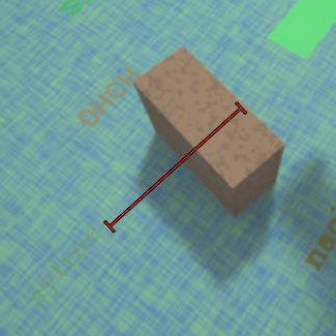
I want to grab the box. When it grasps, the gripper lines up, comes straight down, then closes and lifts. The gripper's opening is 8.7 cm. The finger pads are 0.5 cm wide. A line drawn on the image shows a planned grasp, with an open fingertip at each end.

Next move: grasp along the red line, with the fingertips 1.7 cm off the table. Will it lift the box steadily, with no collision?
Yes.
